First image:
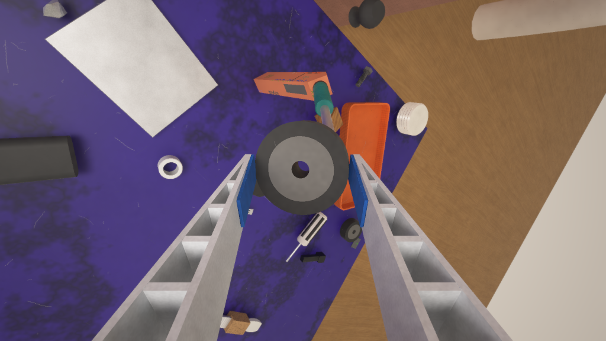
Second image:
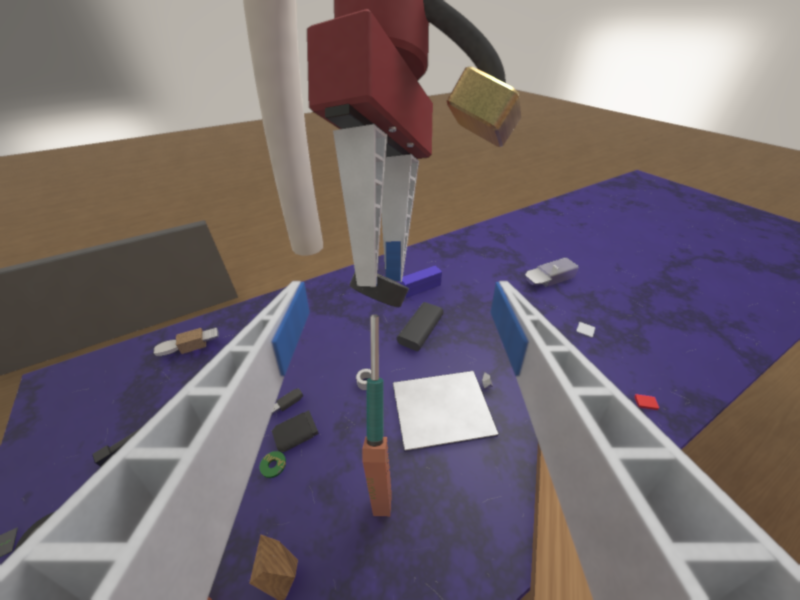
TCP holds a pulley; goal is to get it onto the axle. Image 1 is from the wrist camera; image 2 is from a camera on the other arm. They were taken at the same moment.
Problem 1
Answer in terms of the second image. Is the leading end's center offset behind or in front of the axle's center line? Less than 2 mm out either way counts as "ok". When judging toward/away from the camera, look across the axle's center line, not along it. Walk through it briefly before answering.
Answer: The second image: leading end at (375, 296), axle at (374, 315)
The first image: leading end at (306, 163), axle at (331, 141)
Let g be the gap along the axis, d the offset away from the second image's camera, and s the offset to the right in the second image
s ≈ 0.1 mm
In the second image it looks 14.4 mm out along the axis: 0.98 g + 0.18 d = 14.4
In the first image it looks -14.7 mm across the axis (right is positive): -0.98 d - 0.21 s = -14.7
Solving: g = 11.9 mm, d = 15.0 mm
So: Behind

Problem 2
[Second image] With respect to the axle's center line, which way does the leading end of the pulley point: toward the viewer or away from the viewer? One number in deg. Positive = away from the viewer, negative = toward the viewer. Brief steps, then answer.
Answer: If it were straight, the pulley would be seen about 83° from end-on
It's seen about 84° from end-on
Its rear end leans 84 - 83 = 1° away from the viewer, so its leading end points toward the viewer
So: -1

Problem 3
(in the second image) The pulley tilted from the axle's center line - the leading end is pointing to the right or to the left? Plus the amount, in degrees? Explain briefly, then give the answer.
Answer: Leading end at (375, 296)
10 mm back along its center line: (380, 284)
If it were straight, that would be at (375, 283)
The difference has a component of 5.2 px to the right
At about 1.3 px/mm, that's 5.2 / 1.3 = 4.0 mm
Its rear end leans asin(4.0 / 10) = 24° that way, so its leading end points to the left
So: 24° left
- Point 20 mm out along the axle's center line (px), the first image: (335, 160)
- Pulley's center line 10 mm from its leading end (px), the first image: (302, 167)
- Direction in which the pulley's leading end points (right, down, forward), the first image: [0.18, -0.20, 0.96]
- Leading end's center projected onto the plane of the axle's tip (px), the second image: (375, 311)
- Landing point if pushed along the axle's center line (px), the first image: (305, 151)
